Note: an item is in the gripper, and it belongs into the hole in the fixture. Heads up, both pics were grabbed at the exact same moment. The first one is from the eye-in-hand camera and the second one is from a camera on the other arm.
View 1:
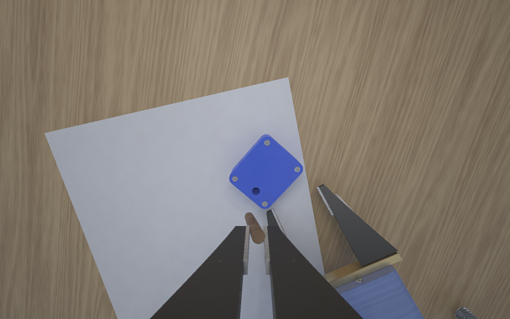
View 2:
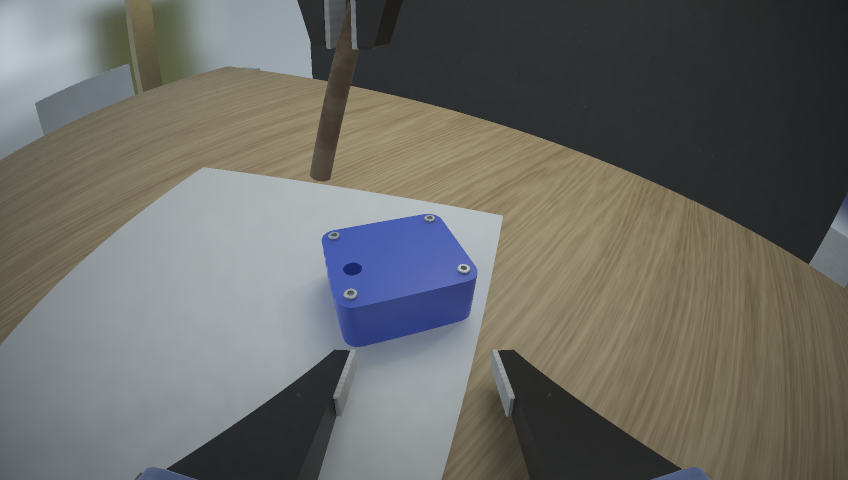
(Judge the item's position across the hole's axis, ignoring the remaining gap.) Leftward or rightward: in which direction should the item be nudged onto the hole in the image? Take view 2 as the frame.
Rightward
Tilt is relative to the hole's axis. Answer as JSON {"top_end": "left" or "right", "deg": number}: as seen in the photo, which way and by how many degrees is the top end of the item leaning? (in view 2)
{"top_end": "right", "deg": 16}
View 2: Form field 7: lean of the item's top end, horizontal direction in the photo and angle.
Right, 16°
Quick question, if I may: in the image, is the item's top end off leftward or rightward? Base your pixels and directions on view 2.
It is off 16° rightward.
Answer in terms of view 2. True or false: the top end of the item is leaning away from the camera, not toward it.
True
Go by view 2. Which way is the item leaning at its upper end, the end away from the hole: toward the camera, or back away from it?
Back away from it
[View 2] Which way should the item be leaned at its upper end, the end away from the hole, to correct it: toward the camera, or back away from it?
Toward the camera
